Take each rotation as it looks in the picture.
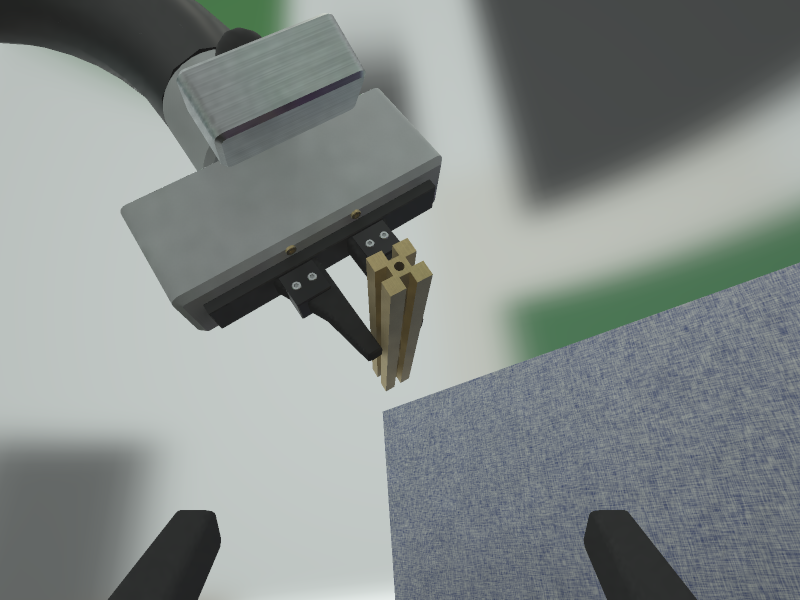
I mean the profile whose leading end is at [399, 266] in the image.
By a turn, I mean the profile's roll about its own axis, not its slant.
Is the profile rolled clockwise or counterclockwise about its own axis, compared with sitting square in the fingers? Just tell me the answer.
Clockwise
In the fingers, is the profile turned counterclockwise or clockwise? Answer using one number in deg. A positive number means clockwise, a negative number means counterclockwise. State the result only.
4
